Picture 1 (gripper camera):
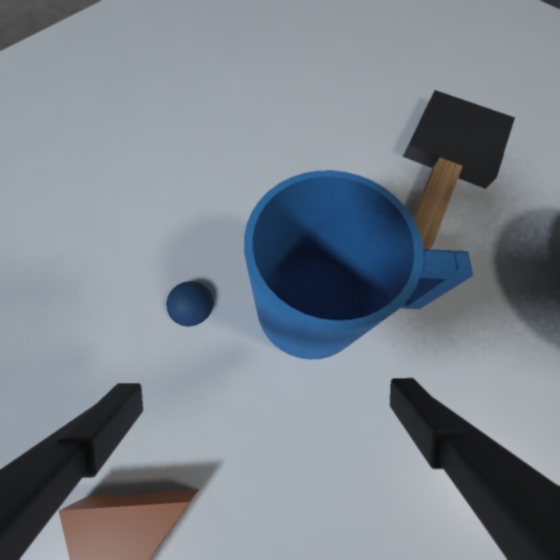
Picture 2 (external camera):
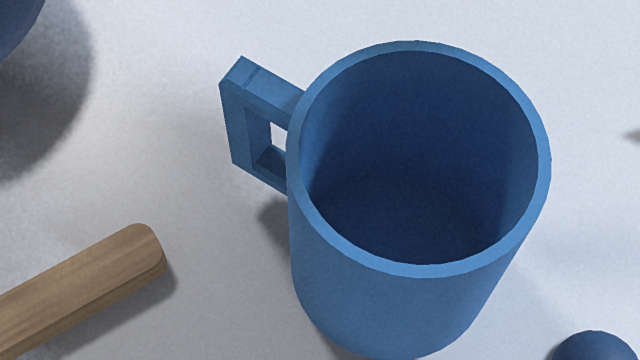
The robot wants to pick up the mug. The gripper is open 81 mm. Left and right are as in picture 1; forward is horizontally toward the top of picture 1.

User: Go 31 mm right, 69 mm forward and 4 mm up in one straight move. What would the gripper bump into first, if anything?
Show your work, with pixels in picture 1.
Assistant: Path of the gripper's tip: (267, 394) to (345, 211)
Height above the table: 87 mm to 91 mm
Nothing is in the way.
Answer: Nothing
